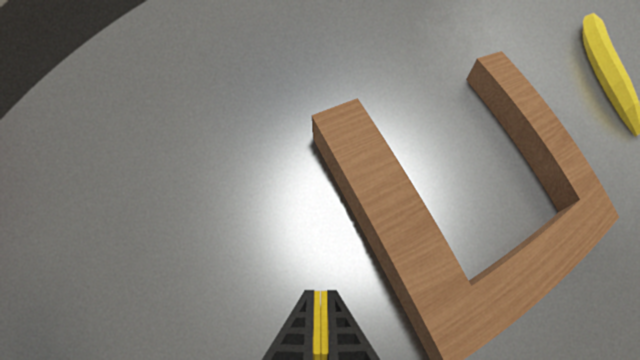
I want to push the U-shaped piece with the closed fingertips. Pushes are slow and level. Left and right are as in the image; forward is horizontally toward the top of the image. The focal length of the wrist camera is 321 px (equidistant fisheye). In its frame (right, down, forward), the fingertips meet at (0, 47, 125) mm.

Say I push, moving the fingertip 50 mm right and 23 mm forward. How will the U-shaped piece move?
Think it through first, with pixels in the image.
The push goes from (320, 295) to (432, 238).
In the image, it goes mostly right.
The center of mass is at (499, 199).
The push's line passes through the center of mass.
Pushing right, through the center of mass, slides it with almost no turn.
Answer: It slides along with almost no turn.
